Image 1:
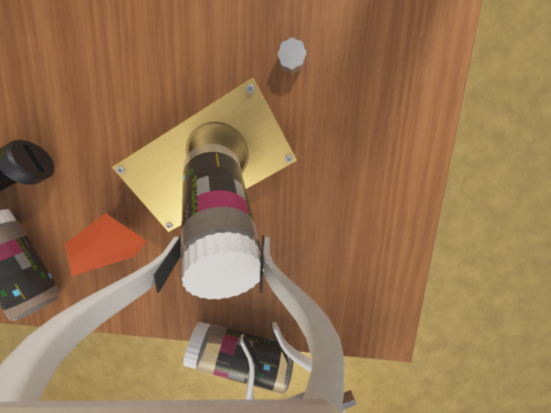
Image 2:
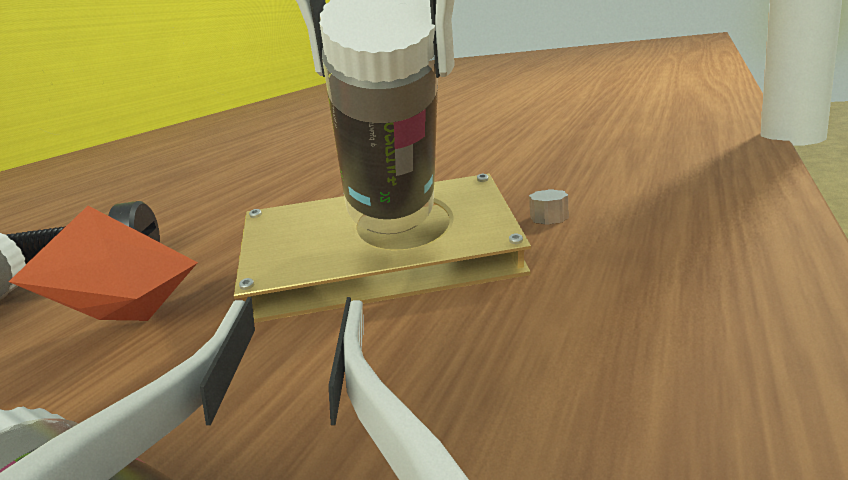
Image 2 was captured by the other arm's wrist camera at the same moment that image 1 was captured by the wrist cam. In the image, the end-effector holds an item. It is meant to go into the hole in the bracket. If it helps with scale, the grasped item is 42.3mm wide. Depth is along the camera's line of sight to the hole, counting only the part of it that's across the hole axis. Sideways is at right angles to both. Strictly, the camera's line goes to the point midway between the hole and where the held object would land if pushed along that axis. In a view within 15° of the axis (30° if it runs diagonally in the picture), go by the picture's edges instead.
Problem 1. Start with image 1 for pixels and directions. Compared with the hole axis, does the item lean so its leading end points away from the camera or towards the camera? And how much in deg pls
towards, 8°
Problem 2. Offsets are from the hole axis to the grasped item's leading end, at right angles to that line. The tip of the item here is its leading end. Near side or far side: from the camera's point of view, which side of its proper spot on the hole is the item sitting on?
Far side
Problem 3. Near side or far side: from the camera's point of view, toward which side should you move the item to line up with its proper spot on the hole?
Near side
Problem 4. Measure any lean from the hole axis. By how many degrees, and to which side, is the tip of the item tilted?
19° to the left
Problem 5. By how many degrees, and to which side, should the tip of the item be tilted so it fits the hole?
19° to the right
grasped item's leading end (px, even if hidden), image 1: [212, 167]
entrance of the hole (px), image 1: [217, 153]
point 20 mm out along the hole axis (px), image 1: [213, 160]
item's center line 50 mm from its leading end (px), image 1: [216, 210]
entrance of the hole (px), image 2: [402, 220]
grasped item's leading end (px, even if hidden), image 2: [389, 201]
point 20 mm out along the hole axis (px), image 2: [398, 185]
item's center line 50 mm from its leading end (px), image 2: [385, 124]
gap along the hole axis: 14.9 mm
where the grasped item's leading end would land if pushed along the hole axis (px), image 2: [393, 226]
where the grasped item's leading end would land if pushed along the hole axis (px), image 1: [215, 161]
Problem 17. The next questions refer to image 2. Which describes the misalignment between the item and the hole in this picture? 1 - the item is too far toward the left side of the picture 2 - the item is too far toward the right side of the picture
1
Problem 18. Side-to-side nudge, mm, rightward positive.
5.2 mm
